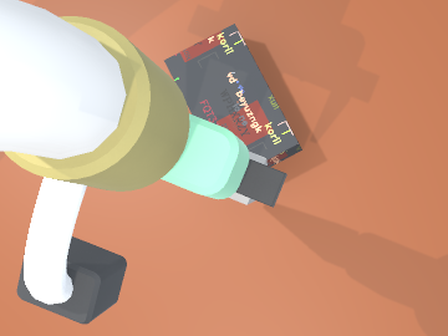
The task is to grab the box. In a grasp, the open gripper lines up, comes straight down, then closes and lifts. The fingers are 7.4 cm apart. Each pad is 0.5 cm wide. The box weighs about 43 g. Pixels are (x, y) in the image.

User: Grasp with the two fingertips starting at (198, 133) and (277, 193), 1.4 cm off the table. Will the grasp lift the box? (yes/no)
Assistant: no
